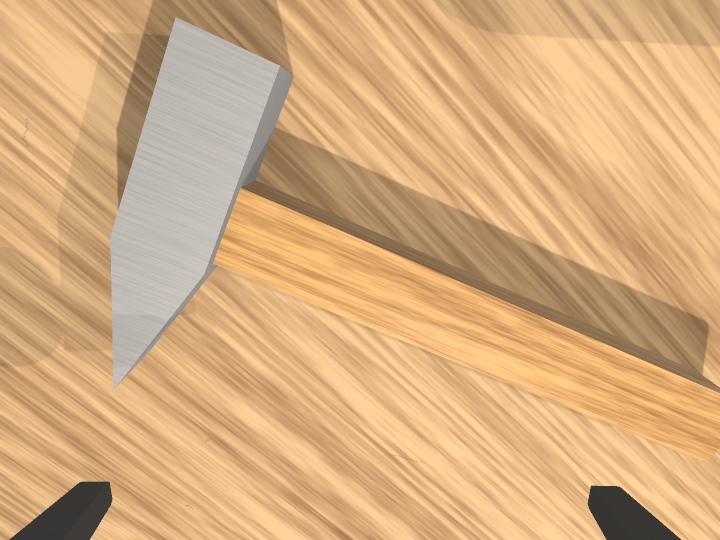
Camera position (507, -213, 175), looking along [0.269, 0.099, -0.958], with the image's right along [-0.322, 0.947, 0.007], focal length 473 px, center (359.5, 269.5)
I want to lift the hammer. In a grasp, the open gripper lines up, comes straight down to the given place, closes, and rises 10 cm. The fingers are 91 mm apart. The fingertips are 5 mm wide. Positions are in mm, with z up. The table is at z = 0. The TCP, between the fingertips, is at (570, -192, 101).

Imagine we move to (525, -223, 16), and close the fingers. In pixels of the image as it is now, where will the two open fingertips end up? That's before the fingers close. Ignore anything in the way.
(171, 168) and (447, 172)

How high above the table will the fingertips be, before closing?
16 mm

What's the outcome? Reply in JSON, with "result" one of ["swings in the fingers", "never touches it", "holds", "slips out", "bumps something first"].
{"result": "bumps something first"}

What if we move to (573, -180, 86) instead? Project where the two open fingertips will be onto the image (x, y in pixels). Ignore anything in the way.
(199, 465) and (603, 469)

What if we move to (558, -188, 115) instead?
(108, 500) and (685, 504)

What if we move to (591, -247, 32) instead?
(37, 342) and (314, 345)
